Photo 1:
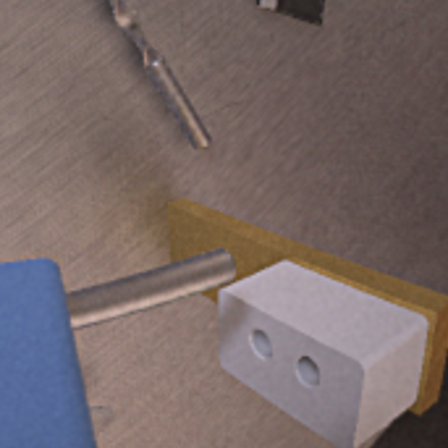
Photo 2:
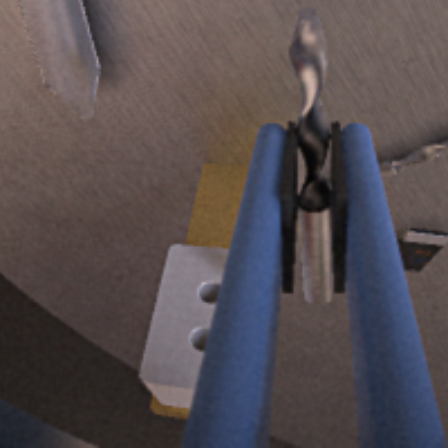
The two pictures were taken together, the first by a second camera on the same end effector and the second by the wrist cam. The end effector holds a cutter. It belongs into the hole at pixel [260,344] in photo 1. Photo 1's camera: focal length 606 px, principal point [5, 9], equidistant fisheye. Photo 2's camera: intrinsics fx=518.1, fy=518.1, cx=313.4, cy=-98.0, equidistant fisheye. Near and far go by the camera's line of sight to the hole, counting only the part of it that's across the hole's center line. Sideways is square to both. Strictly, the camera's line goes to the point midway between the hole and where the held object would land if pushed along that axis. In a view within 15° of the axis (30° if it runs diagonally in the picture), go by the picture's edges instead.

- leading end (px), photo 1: [228, 263]
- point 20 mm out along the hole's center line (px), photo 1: [196, 375]
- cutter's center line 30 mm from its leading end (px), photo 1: [95, 304]
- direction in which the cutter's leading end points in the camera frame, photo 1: [0.97, -0.15, 0.17]
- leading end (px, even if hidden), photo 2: [318, 296]
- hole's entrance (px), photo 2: [211, 292]
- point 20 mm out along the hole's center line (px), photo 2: [201, 260]
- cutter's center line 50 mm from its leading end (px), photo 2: [313, 167]
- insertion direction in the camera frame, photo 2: [0.01, 0.95, 0.31]
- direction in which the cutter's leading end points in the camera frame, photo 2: [0.03, 0.98, 0.17]
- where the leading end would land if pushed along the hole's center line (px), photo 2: [319, 320]
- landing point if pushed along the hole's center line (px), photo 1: [285, 238]
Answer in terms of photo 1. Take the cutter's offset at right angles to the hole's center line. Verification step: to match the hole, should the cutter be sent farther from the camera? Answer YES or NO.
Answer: YES
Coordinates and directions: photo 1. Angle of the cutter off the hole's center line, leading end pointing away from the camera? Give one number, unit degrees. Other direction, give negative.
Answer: -7
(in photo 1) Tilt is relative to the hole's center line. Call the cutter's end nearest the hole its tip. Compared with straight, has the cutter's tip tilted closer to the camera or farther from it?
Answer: Closer to the camera.
